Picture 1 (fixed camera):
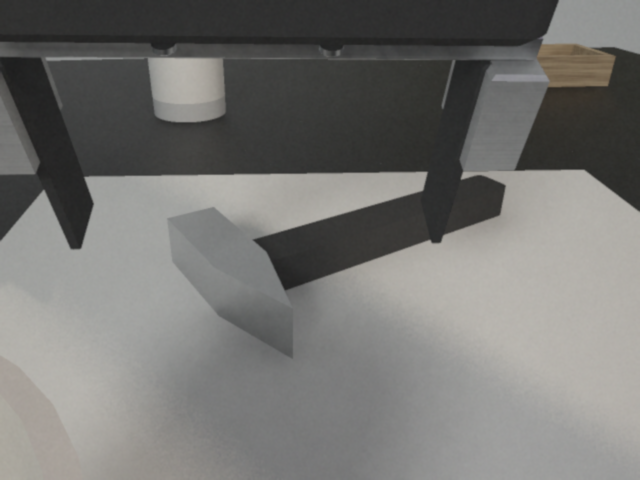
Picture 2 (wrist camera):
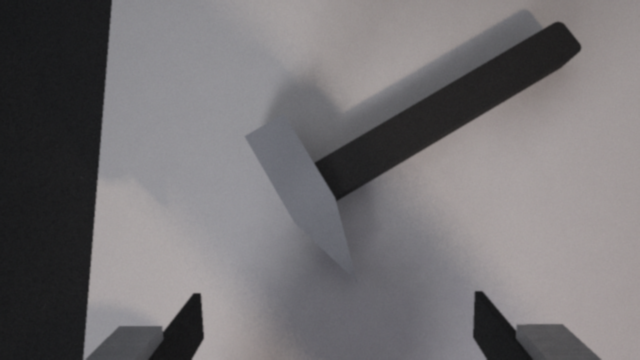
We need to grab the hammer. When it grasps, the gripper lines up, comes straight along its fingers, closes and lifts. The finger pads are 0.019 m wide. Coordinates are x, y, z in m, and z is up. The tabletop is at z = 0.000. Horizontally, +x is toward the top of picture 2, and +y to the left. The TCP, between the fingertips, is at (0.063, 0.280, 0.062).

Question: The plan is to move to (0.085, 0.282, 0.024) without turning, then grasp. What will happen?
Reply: It slips out of the fingers as they lift.

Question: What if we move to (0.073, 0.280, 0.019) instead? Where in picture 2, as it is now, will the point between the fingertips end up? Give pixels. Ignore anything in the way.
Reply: (336, 281)

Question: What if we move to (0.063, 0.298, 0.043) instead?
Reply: (296, 308)

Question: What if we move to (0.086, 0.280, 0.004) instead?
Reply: (336, 255)
